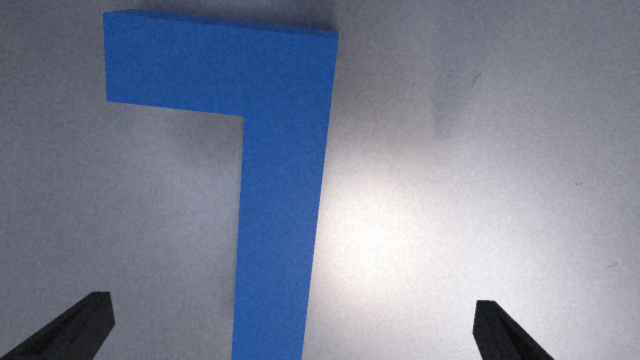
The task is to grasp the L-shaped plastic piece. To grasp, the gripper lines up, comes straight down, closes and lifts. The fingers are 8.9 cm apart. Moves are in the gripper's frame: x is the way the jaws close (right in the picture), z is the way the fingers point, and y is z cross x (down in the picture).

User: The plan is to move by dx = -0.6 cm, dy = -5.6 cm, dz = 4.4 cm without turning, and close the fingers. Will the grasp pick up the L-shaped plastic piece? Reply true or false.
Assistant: false
